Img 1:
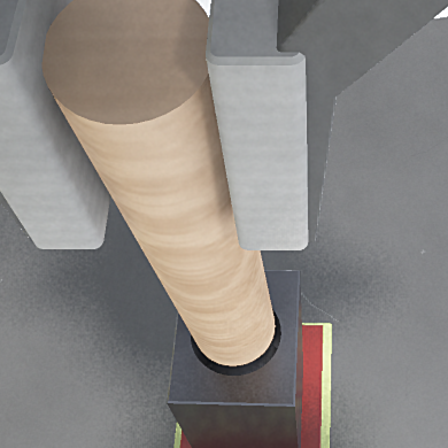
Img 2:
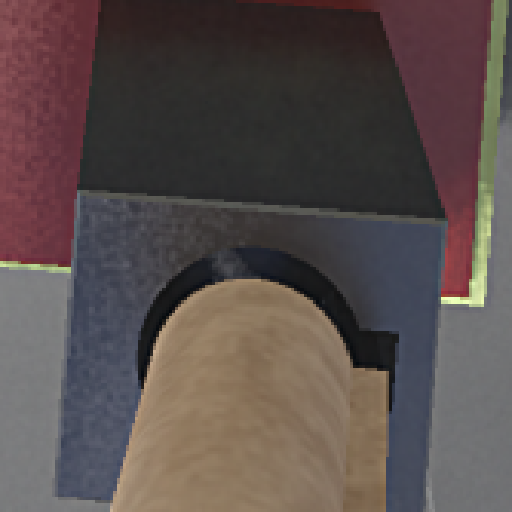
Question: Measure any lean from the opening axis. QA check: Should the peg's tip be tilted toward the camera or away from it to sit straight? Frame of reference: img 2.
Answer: The tip should be tilted 2° toward the camera.
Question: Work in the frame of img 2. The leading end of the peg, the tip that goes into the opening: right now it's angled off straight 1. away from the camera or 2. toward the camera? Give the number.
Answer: 1
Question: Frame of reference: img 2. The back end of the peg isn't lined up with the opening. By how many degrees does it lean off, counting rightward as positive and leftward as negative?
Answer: -7°
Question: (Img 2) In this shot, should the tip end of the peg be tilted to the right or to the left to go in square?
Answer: It should be tilted to the left.
